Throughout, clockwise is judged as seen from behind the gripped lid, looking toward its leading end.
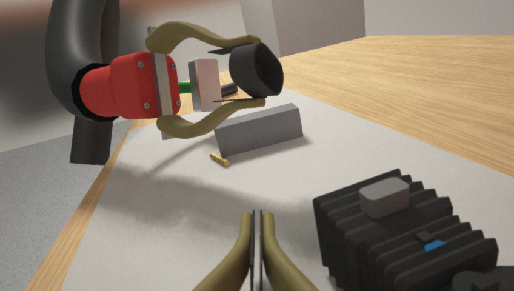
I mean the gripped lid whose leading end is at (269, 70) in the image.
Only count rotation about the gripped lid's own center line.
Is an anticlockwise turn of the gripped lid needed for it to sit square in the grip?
no
